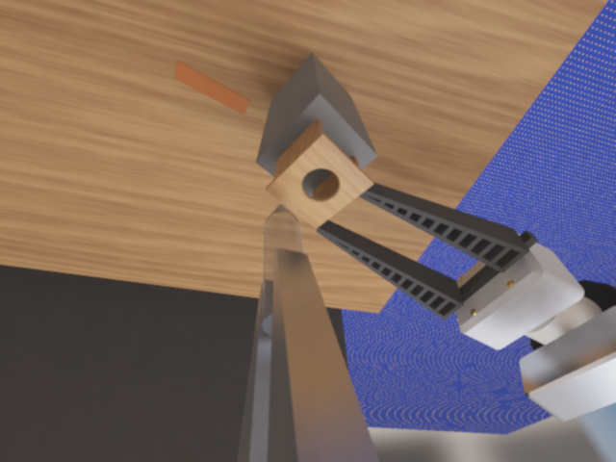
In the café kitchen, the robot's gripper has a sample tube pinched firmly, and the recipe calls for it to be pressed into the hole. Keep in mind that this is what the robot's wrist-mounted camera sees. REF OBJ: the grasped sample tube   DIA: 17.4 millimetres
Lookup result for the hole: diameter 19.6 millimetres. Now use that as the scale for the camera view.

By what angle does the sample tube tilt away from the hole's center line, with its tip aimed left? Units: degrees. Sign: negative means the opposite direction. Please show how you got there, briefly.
Tip at (281, 207)
20 mm back along its center line: (282, 232)
If it were straight, that would be at (278, 232)
The difference has a component of 3.5 px right
At about 2.1 px/mm, that's 3.5 / 2.1 = 1.7 mm
Its back end leans asin(1.7 / 20) = 5° that way, so its tip points left
Answer: 5

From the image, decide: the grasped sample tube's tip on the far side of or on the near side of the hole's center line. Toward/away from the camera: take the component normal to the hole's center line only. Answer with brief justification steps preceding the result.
Tip at (281, 207), hole at (320, 185)
Gap along the axis ≈ 4.2 mm
Pushed straight in, it lands at (281, 203)
Its miss has a component of 17.2 px to the far side
Scale that way ≈ 1.58 px/mm
Offset = 17.2 / 1.58 = 10.9 mm
Answer: far side

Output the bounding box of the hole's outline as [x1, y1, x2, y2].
[301, 169, 339, 201]

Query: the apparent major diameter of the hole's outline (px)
38 px

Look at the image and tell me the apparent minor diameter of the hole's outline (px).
32 px

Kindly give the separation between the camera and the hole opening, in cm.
14.9 cm

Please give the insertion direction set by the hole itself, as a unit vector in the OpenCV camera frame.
[-0.02, -0.66, 0.75]

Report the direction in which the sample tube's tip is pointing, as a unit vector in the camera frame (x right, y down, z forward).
[-0.10, -0.65, 0.76]
